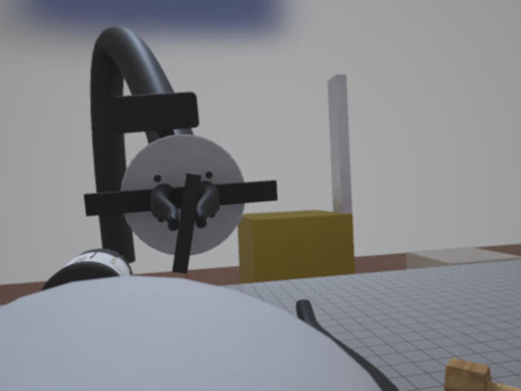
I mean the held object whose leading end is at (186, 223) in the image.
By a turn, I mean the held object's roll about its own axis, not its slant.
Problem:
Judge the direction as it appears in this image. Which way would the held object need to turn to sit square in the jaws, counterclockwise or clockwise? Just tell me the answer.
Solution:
Counterclockwise
